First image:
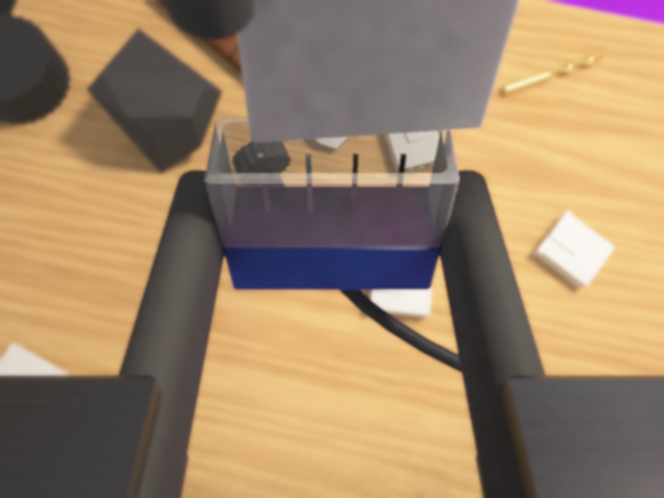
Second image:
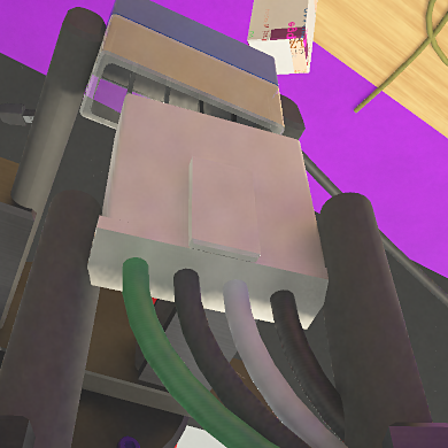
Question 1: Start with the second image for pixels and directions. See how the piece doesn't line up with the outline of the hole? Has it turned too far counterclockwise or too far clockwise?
counterclockwise
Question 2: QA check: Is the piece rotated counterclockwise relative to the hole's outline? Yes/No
Yes
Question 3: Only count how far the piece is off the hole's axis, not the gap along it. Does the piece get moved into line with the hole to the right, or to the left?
left
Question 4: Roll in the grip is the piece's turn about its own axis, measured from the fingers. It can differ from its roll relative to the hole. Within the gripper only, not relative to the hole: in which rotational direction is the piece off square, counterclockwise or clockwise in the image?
Clockwise
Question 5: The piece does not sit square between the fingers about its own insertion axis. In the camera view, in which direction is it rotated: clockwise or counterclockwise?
Clockwise
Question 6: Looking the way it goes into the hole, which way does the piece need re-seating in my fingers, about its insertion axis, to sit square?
Counterclockwise
